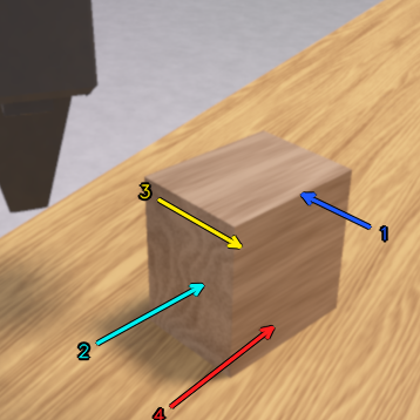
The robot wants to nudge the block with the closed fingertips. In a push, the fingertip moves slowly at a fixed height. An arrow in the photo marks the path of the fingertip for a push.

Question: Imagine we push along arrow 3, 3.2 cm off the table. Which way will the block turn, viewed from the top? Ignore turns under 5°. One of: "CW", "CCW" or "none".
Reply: CW
